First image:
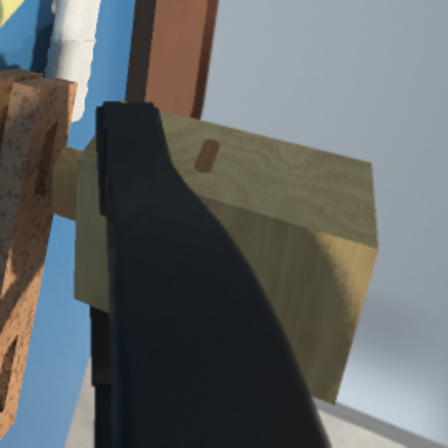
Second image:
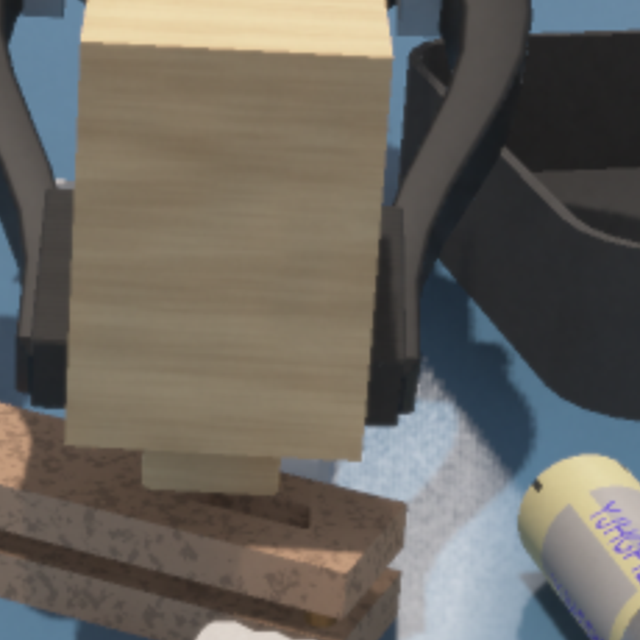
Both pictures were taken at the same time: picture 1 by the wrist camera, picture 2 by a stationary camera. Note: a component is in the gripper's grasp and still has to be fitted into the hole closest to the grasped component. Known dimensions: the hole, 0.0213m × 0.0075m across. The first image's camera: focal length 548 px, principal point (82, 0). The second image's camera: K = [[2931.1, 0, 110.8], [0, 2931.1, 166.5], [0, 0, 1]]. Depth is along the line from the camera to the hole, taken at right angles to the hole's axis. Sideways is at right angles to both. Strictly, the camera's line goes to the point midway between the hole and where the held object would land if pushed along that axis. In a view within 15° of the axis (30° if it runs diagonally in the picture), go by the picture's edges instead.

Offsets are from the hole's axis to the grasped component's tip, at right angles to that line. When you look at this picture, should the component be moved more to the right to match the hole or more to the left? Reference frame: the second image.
right
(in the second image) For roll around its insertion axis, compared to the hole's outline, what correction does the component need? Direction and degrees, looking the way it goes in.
Clockwise 23°
